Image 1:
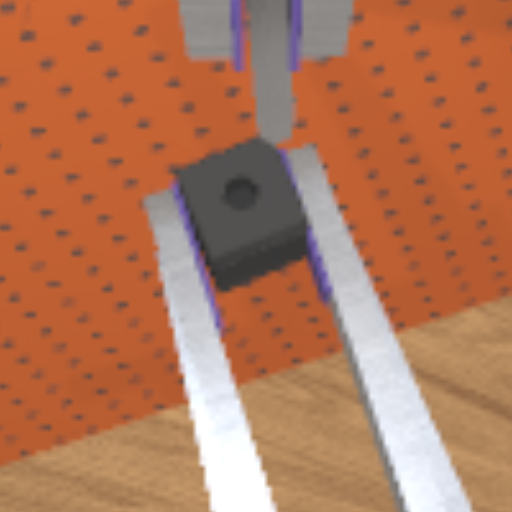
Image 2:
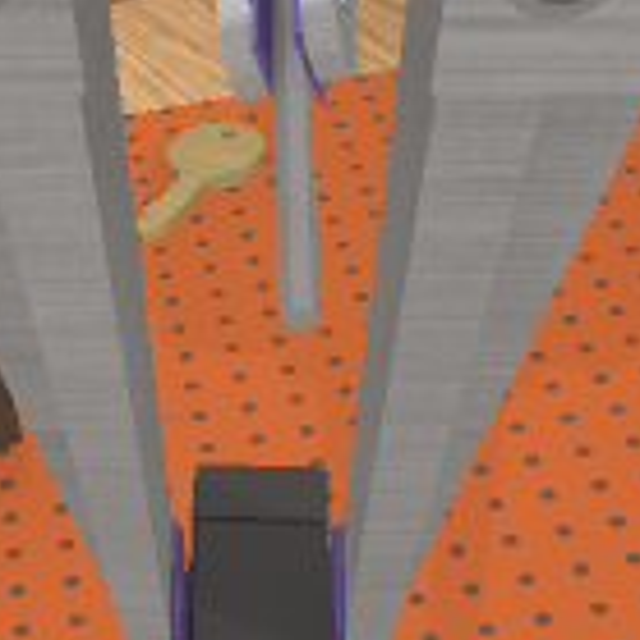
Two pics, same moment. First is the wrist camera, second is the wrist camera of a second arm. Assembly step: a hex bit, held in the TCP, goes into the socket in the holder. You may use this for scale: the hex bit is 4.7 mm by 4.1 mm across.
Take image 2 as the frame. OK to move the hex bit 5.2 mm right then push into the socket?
No. That move goes the wrong way. Move the hex bit 5.2 mm left. Then push it straight in.
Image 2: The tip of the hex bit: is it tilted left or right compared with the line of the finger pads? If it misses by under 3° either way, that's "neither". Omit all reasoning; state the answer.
neither
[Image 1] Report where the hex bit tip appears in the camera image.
(276, 128)
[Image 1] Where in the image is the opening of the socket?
(241, 193)
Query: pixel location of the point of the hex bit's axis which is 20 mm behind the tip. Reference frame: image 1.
(272, 69)
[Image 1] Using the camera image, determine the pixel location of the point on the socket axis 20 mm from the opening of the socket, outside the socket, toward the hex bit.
(236, 150)
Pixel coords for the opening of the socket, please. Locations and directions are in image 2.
(256, 495)
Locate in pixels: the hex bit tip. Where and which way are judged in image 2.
(299, 319)
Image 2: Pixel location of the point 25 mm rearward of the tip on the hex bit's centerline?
(295, 156)
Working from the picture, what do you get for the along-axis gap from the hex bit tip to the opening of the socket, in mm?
23.8 mm
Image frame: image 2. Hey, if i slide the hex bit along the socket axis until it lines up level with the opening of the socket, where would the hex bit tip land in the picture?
(303, 495)
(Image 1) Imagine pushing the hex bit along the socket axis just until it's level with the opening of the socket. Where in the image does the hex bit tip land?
(277, 181)
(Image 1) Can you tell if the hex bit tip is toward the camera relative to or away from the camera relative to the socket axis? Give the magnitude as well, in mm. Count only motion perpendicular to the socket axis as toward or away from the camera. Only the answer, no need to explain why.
Away, 1.4 mm
